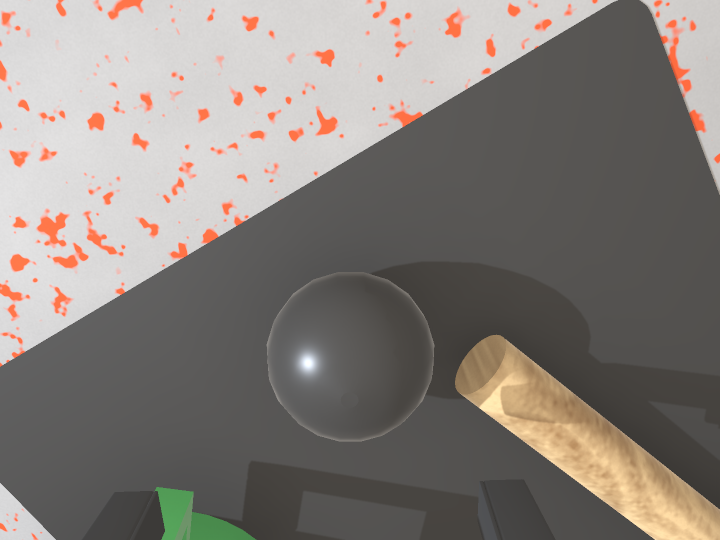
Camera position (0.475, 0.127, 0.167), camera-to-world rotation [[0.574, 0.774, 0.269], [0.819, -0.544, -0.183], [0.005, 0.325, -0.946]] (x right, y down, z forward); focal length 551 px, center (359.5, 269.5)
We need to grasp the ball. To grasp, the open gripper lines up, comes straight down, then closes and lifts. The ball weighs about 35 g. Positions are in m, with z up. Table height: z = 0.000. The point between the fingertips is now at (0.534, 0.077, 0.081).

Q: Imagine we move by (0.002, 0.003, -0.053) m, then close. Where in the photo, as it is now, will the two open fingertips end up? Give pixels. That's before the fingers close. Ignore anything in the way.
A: (238, 373) and (453, 366)

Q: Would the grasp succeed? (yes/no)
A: yes
